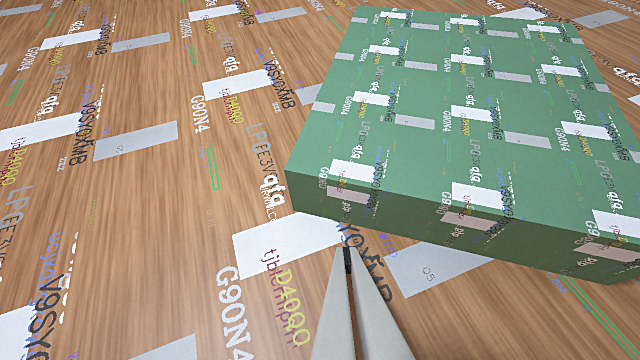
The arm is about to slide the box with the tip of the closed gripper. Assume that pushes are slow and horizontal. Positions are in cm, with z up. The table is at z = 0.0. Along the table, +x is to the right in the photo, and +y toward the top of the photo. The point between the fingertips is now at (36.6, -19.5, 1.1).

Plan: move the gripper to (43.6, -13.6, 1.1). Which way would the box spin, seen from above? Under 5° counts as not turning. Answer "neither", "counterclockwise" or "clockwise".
counterclockwise

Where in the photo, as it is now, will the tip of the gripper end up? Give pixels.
(438, 169)

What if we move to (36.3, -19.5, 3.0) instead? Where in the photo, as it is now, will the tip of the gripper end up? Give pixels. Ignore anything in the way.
(341, 239)

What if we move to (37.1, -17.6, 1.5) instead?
(352, 219)

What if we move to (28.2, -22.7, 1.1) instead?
(190, 311)
